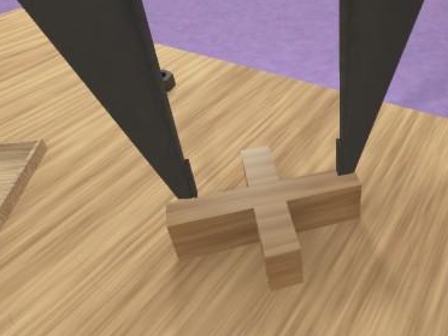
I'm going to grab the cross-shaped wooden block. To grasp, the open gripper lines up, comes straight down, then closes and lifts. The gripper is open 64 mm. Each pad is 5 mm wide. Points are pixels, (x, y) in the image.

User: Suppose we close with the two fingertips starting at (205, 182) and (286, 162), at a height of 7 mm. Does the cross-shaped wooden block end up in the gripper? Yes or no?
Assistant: No
